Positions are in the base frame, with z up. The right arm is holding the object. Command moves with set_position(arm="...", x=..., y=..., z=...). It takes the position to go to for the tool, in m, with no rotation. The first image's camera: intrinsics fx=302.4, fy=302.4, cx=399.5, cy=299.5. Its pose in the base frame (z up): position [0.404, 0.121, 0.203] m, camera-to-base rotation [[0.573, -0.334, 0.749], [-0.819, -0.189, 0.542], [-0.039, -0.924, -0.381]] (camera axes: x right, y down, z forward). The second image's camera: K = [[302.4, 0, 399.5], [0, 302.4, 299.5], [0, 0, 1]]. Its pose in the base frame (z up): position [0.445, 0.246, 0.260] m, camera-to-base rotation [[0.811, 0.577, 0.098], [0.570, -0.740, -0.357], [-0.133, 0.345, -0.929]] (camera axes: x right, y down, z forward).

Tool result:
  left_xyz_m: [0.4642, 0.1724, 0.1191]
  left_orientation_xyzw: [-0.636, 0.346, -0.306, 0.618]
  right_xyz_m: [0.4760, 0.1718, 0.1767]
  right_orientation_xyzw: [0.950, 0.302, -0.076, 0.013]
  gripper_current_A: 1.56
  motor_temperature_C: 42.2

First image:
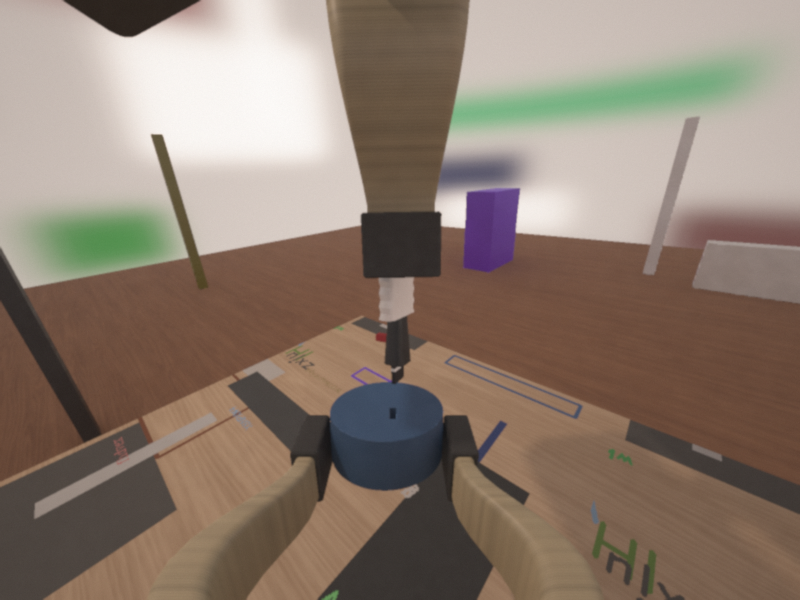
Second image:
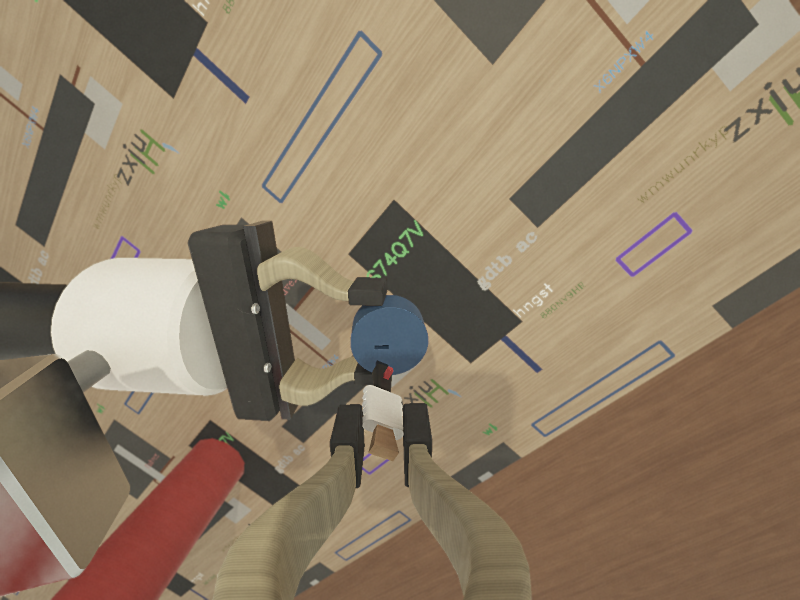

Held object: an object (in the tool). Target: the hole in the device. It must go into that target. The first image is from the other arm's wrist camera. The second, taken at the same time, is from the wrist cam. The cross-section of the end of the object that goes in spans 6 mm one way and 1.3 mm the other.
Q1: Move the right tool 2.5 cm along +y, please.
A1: set_position(arm="right", x=0.4760, y=0.1968, z=0.1767)
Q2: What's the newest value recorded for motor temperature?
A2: 42.2 C
